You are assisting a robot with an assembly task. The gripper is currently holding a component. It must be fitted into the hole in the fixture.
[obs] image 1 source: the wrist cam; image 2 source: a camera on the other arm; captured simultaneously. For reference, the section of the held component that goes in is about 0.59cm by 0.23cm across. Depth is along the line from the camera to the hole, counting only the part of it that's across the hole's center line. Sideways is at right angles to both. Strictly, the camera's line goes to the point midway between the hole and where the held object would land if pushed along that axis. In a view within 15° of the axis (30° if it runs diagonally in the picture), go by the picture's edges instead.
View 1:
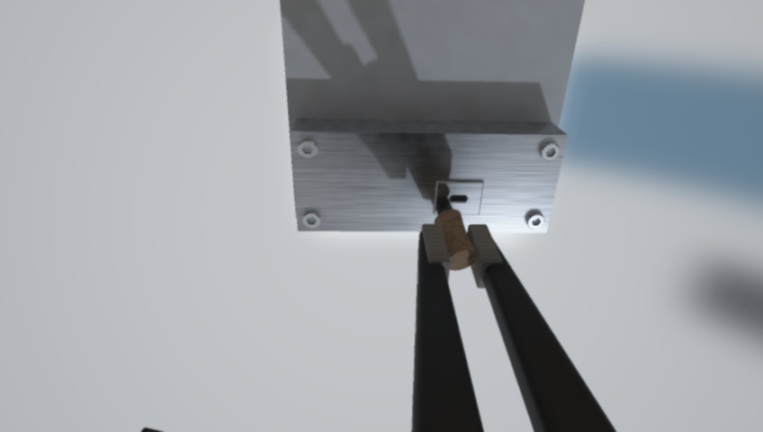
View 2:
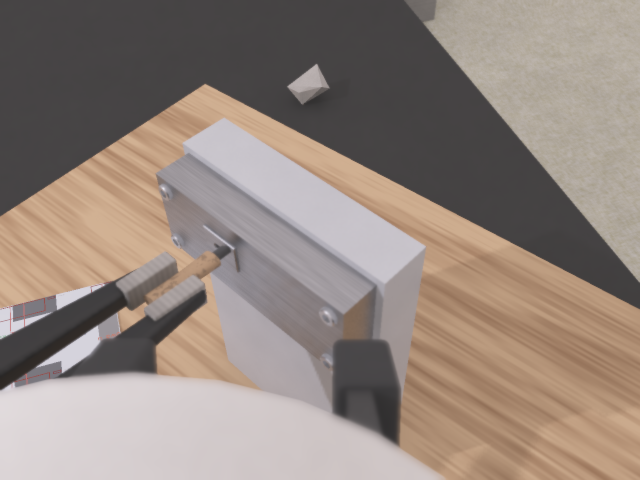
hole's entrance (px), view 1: (458, 198)
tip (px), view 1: (444, 210)
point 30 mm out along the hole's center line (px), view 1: (476, 242)
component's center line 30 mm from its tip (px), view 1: (460, 256)
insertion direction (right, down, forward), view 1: [-0.03, -0.47, 0.88]
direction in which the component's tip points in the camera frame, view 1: [-0.03, -0.47, 0.88]
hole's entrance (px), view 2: (220, 249)
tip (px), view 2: (226, 248)
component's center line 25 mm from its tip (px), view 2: (169, 290)
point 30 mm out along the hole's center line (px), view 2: (152, 299)
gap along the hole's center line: 0.5 mm
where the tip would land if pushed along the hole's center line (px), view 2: (227, 248)
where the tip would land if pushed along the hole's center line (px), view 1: (444, 209)
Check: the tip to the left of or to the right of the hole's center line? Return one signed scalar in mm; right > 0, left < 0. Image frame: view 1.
-6.0
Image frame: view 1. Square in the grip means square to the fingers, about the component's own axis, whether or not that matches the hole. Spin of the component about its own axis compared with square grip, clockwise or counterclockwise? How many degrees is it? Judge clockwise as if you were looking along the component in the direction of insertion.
counterclockwise, 29 degrees
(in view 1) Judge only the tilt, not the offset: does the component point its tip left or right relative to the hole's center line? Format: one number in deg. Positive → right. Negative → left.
0
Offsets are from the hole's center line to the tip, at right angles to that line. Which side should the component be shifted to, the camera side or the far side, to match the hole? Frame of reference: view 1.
The camera side, 2.2 mm.
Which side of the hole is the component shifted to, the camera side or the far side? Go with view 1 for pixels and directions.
The far side, 2.2 mm.
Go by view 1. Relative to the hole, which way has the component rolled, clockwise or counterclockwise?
counterclockwise
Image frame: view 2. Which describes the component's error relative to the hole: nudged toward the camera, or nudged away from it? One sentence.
It's nudged toward the camera.
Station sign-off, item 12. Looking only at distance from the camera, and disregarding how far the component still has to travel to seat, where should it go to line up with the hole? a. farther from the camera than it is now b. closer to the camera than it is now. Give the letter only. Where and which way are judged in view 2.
a
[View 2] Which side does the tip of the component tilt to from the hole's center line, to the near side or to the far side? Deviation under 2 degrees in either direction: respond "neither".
neither
